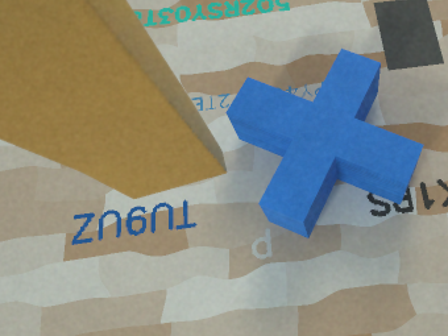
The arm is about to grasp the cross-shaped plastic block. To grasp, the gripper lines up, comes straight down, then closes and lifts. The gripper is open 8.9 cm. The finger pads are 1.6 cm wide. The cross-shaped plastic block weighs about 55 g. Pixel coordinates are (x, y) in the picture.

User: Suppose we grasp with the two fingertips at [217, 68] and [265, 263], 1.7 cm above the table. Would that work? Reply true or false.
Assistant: false
